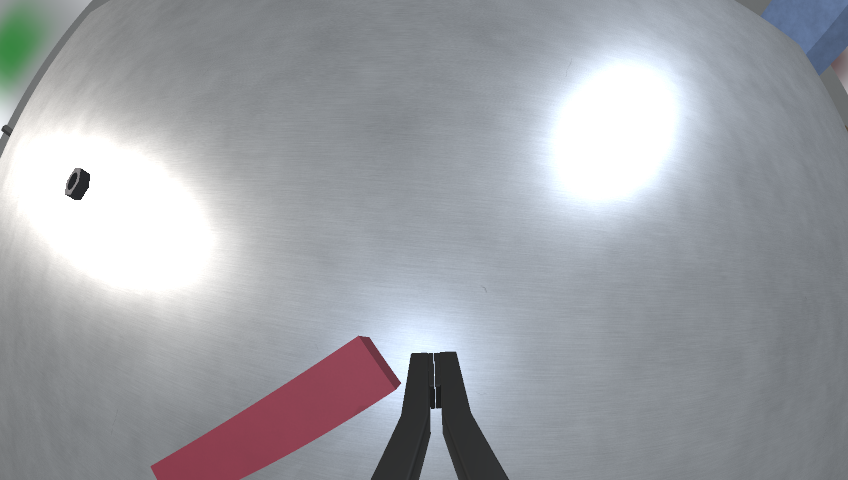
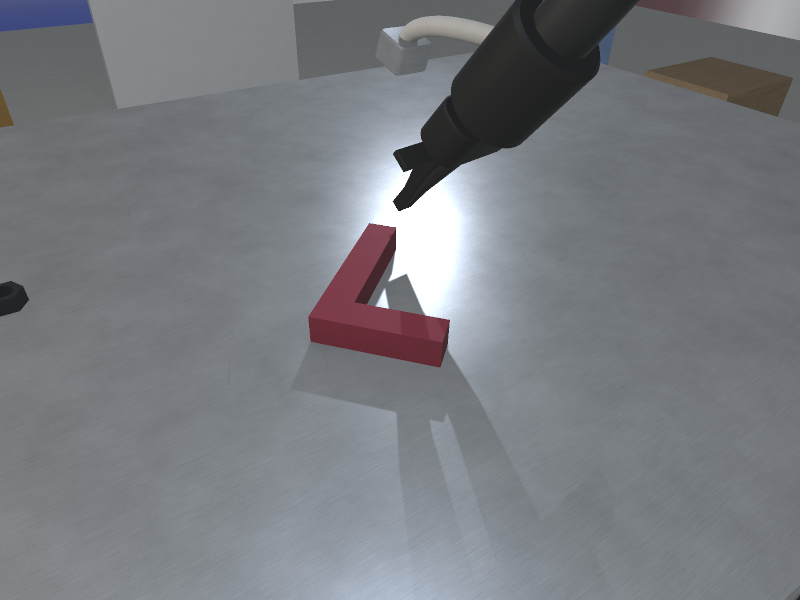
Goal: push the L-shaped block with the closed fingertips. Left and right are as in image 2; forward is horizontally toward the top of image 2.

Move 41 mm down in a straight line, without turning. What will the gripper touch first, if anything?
The table
